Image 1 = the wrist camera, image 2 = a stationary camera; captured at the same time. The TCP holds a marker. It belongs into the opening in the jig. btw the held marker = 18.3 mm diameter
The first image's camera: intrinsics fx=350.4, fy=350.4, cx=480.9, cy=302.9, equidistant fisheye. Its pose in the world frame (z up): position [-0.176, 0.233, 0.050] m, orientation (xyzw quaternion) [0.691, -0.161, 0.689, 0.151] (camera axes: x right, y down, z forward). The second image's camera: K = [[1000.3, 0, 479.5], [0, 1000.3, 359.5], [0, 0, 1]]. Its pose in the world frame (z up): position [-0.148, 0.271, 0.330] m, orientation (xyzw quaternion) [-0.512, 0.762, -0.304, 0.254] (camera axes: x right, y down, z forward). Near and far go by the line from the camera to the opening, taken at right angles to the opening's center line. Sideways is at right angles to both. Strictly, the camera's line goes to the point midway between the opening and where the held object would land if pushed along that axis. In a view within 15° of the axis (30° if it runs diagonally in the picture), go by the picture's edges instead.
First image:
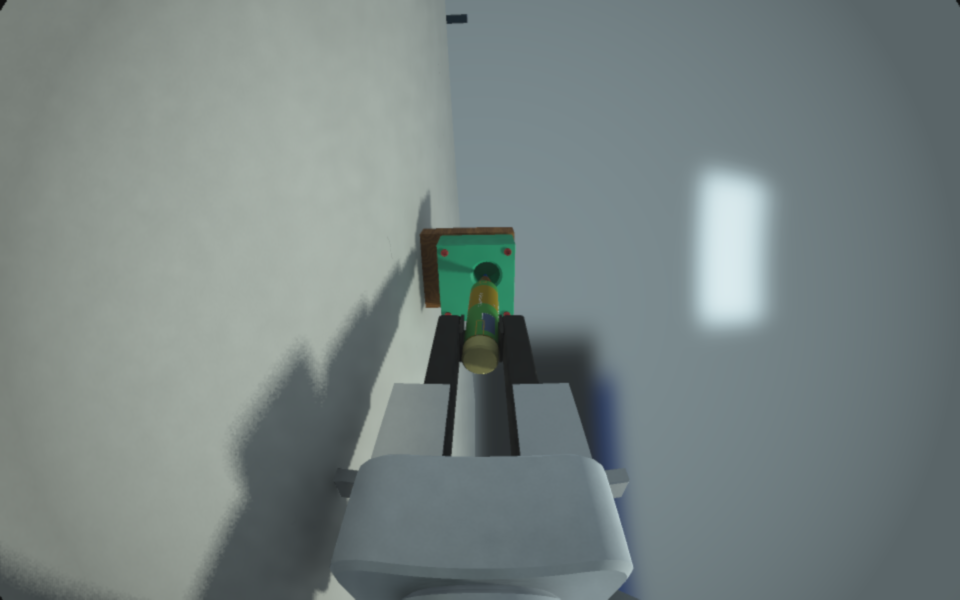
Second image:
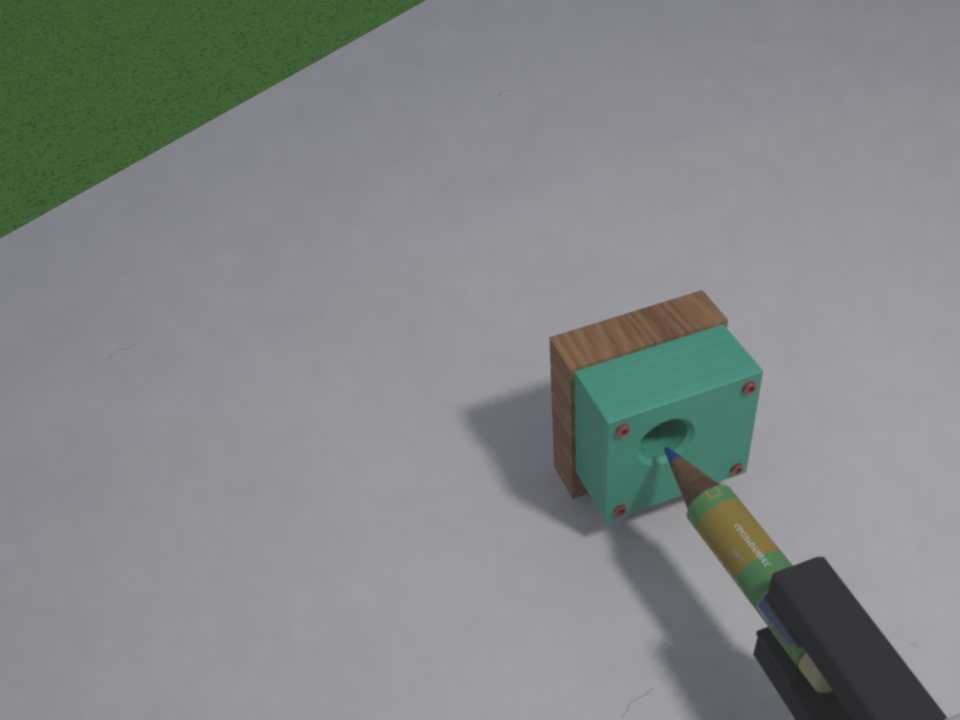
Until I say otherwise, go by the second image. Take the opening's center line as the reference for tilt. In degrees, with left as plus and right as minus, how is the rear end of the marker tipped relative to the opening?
-3°
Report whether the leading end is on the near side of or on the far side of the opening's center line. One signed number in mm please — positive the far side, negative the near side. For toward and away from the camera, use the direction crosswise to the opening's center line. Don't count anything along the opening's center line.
+0.5
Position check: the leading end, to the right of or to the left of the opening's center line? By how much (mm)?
Left, 1.2 mm
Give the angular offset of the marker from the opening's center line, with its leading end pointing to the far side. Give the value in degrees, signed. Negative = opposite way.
-4
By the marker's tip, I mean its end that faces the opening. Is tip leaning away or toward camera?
toward
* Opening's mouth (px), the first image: [486, 275]
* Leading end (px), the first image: [485, 275]
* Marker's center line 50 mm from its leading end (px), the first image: [483, 310]
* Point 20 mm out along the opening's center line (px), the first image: [486, 285]
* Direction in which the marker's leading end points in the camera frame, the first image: [0.04, -0.49, 0.87]
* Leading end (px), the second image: [665, 448]
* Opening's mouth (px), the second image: [665, 442]
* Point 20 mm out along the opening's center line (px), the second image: [692, 481]
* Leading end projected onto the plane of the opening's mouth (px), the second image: [663, 444]
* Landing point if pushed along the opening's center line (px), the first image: [485, 274]
